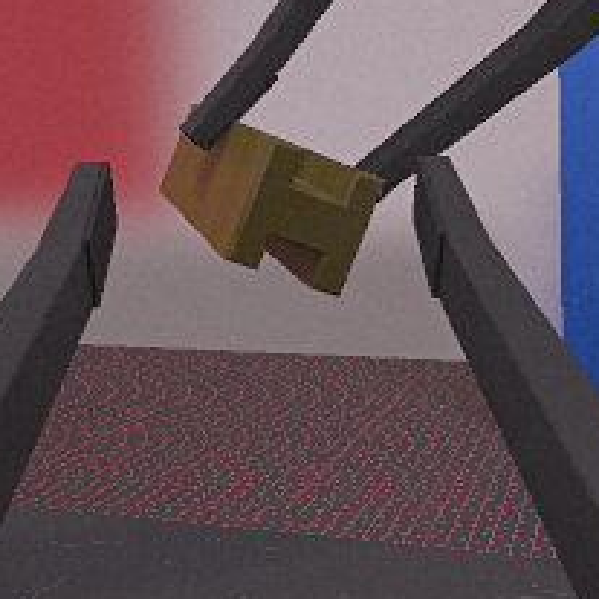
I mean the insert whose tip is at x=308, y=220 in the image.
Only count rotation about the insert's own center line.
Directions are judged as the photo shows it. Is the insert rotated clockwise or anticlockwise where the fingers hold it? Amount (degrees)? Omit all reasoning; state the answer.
Anticlockwise, 23.5°
